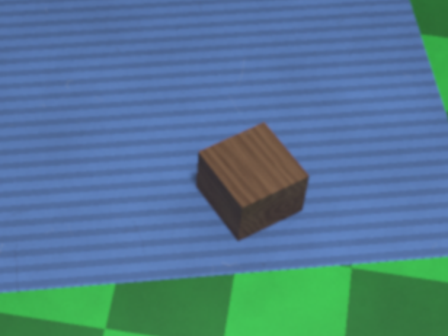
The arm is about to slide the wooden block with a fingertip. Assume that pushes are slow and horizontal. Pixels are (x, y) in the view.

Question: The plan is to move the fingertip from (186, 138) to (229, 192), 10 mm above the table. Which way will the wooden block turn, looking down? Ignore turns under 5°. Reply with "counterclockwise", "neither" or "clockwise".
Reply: counterclockwise
